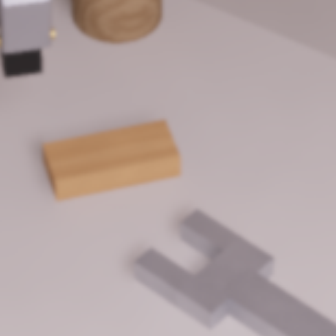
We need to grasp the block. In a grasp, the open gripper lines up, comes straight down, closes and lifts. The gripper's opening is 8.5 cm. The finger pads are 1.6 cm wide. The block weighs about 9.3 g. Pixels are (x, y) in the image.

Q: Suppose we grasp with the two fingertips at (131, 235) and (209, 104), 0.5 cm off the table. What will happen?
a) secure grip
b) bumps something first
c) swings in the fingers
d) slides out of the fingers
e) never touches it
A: d
